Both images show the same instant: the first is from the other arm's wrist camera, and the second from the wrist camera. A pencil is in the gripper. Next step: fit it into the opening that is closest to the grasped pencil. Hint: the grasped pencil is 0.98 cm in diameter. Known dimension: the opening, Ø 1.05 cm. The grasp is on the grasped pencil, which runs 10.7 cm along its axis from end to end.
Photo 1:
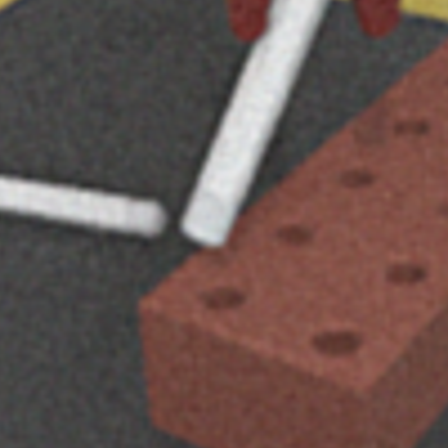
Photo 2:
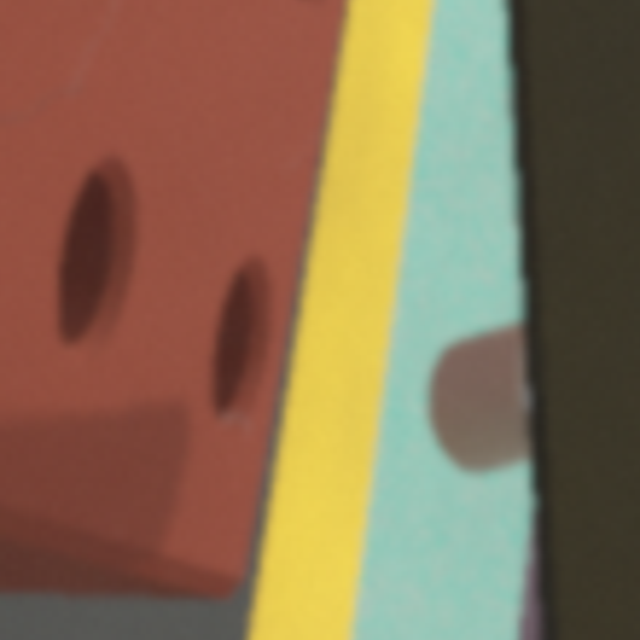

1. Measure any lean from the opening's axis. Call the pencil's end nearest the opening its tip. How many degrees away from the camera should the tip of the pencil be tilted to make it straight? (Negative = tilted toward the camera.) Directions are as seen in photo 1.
22°
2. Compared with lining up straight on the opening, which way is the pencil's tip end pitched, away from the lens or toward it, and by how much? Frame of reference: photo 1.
Toward the lens, 22°
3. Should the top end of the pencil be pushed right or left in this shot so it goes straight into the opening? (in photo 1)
Left.
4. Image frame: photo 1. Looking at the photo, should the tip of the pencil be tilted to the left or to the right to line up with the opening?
To the right.
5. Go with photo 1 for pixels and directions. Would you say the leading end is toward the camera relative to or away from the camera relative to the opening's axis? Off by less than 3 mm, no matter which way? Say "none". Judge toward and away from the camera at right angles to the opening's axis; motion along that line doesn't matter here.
none
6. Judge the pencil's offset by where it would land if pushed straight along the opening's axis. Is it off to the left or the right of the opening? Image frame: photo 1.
left
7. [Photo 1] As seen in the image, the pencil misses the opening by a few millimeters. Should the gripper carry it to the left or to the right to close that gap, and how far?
To the right, 4.6 mm
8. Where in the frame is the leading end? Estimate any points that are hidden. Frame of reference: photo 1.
[200, 237]
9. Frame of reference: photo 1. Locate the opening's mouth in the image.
[223, 295]
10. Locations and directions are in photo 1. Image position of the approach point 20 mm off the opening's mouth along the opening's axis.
[220, 222]
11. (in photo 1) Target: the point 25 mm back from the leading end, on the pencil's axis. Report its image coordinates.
[244, 133]
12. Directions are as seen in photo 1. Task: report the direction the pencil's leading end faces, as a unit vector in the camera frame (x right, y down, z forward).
[-0.40, 0.84, 0.38]
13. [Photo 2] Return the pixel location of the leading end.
[465, 407]
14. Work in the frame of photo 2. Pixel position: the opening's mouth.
[242, 343]
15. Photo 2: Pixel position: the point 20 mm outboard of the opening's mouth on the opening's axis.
[513, 352]
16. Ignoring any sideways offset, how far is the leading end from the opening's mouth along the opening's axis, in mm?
16.4 mm
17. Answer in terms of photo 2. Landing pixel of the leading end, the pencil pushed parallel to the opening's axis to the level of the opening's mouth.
[244, 400]
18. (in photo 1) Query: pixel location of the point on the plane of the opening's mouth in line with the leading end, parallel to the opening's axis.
[204, 296]
